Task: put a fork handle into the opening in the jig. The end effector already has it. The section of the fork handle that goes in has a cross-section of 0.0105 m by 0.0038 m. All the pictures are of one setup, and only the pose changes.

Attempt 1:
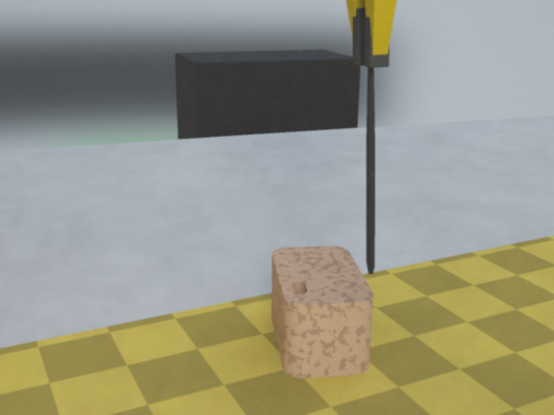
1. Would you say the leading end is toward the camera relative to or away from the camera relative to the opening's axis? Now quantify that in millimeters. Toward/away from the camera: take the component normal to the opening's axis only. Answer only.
Away, 8 mm
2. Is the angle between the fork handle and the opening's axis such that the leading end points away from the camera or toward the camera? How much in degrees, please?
Toward, 2 degrees
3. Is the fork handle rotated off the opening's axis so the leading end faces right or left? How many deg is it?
Right, 3 degrees
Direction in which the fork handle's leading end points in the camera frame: [0.03, 0.96, 0.27]

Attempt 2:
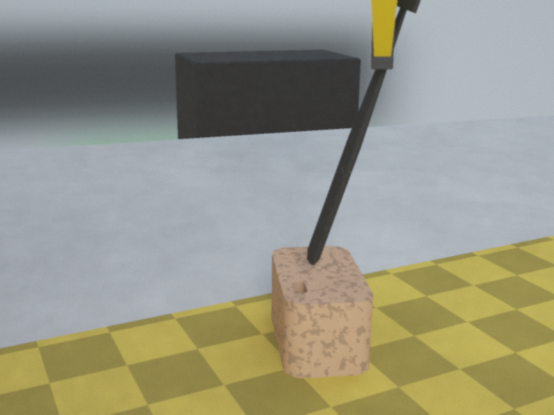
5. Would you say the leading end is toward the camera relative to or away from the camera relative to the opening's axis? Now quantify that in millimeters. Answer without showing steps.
Away, 5 mm
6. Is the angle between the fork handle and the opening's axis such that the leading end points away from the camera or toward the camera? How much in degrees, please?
Away, 2 degrees
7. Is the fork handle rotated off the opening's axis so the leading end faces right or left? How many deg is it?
Left, 17 degrees
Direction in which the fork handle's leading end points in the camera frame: [-0.30, 0.89, 0.33]

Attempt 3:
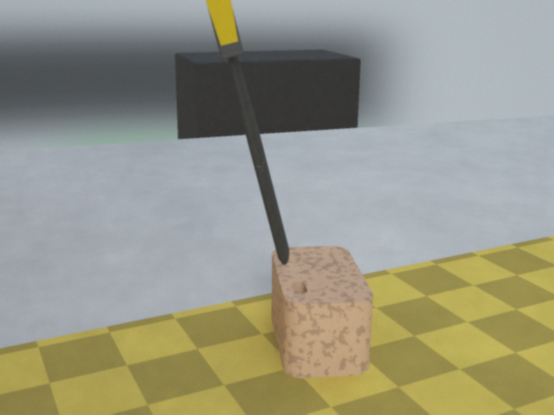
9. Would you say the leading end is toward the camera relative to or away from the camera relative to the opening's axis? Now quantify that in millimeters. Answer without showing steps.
Toward, 6 mm
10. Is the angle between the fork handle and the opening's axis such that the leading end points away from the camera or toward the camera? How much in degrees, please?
Away, 4 degrees
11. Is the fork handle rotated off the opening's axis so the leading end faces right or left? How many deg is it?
Right, 14 degrees
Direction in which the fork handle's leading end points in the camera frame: [0.23, 0.91, 0.36]

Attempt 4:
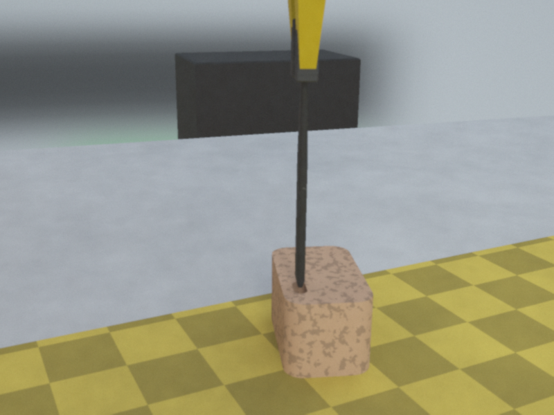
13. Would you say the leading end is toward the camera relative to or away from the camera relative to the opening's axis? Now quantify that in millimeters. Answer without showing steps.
0 mm
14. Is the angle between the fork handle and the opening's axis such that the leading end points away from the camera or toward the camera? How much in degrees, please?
0 degrees
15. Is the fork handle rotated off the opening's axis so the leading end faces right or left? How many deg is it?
0 degrees
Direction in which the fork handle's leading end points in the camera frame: [-0.01, 0.95, 0.31]

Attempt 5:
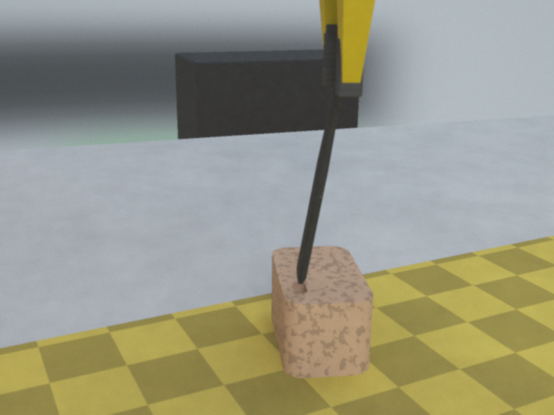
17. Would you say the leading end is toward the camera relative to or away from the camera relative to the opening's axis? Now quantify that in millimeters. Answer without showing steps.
0 mm
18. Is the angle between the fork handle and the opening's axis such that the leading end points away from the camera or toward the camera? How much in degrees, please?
Away, 12 degrees
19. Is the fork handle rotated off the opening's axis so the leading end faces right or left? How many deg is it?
Left, 8 degrees
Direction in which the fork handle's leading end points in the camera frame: [-0.14, 0.85, 0.50]

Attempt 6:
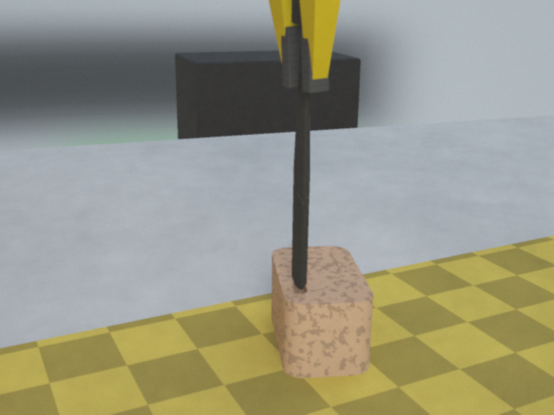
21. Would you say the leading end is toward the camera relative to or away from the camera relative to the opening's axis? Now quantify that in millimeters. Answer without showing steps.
0 mm
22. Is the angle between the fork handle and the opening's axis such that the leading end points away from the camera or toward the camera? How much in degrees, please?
Away, 9 degrees
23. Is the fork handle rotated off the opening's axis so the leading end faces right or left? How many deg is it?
0 degrees
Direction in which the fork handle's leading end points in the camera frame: [-0.01, 0.89, 0.45]

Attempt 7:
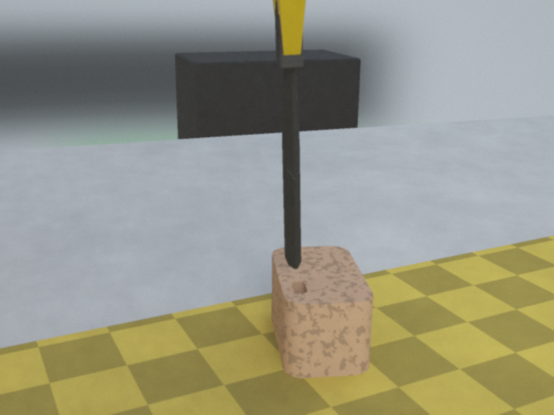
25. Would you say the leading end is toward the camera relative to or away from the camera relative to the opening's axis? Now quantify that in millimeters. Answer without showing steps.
Away, 3 mm
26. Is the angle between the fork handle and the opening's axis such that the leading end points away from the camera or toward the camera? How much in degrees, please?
Away, 6 degrees
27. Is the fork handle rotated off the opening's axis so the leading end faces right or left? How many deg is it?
Right, 2 degrees
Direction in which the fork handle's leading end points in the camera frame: [0.02, 0.92, 0.40]
